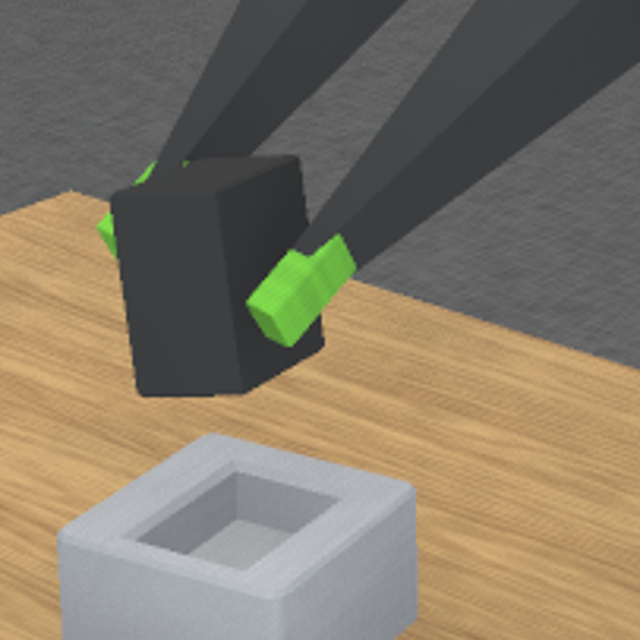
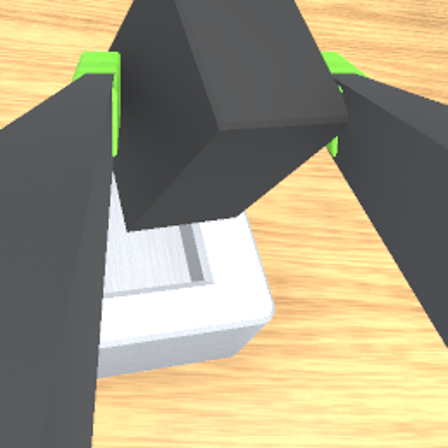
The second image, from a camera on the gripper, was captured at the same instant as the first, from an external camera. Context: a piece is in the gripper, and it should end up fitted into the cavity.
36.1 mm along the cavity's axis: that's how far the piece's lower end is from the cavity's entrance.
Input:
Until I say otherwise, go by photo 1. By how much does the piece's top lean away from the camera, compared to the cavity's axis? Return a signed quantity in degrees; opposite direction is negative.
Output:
10
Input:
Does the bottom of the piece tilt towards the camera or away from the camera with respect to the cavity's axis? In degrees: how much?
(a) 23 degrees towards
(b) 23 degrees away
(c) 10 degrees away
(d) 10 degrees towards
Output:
d
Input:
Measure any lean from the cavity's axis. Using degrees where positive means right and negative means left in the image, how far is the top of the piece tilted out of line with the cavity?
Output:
-6°
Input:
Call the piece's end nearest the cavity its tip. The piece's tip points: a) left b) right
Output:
b
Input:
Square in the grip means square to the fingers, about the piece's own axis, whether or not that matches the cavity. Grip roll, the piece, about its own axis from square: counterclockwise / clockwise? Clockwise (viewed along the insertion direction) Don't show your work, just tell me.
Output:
Counterclockwise
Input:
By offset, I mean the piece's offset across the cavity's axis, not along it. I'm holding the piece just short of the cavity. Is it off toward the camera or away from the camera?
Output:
It's off away from the camera.
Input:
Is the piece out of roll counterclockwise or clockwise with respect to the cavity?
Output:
Counterclockwise
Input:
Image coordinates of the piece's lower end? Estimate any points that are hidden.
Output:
x=233, y=373
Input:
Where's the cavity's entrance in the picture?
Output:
x=238, y=512
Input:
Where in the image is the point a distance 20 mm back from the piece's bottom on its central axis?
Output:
x=222, y=290
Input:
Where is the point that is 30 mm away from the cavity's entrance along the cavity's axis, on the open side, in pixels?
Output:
x=235, y=398
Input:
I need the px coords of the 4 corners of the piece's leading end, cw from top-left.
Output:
x=142, y=396, x=225, y=351, x=320, y=350, x=242, y=396
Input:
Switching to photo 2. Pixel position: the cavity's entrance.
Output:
x=138, y=211
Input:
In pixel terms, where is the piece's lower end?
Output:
x=160, y=148
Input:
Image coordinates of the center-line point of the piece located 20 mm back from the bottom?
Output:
x=193, y=107
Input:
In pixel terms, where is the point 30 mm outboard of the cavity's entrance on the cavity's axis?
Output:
x=153, y=158
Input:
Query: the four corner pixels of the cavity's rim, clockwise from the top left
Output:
x=78, y=152, x=174, y=145, x=206, y=277, x=93, y=292
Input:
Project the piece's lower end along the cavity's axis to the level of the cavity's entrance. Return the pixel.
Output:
x=140, y=212
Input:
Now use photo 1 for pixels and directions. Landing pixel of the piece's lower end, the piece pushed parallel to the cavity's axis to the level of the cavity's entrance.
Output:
x=237, y=511
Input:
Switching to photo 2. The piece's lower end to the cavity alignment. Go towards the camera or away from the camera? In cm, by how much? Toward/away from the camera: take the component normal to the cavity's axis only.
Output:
0.0 cm
